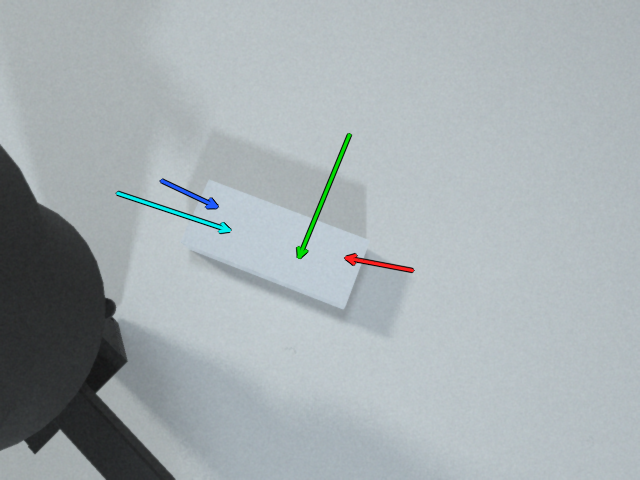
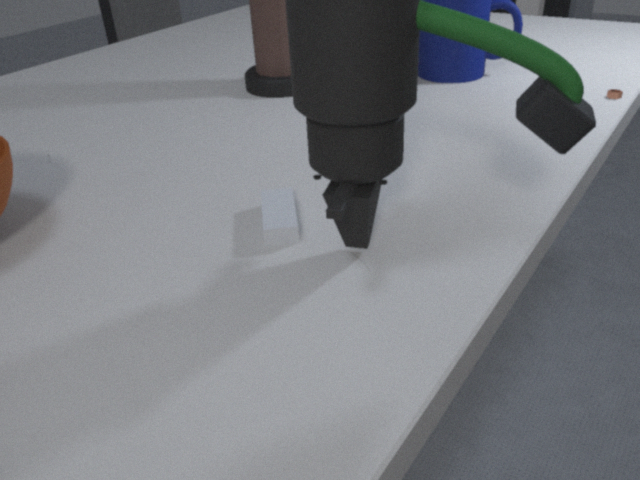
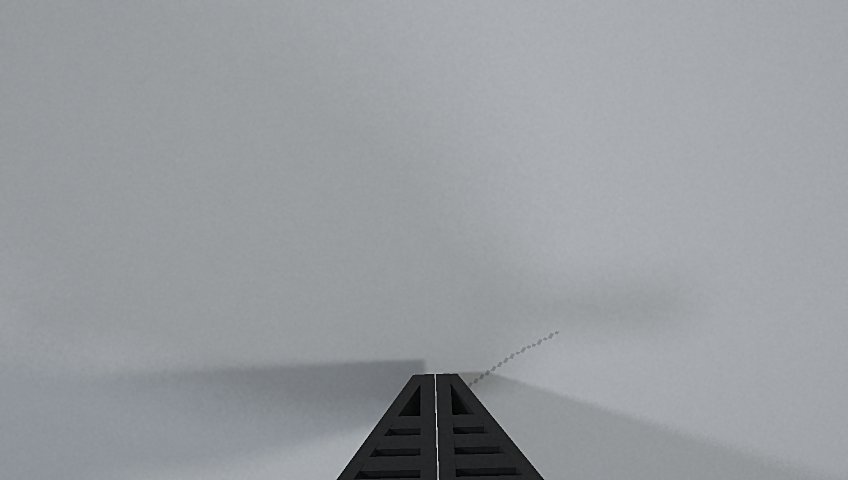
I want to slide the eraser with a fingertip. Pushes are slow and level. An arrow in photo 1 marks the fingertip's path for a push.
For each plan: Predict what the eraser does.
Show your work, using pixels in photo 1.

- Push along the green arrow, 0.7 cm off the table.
Center of mass: [276, 245]
Path: [349, 134] to [299, 256]
Looking along the push, its line passes 0.9 cm left of the center of mass.
Pushing on the left turns it clockwise.
Answer: It slides, and turns clockwise by about 30° (seen from above).
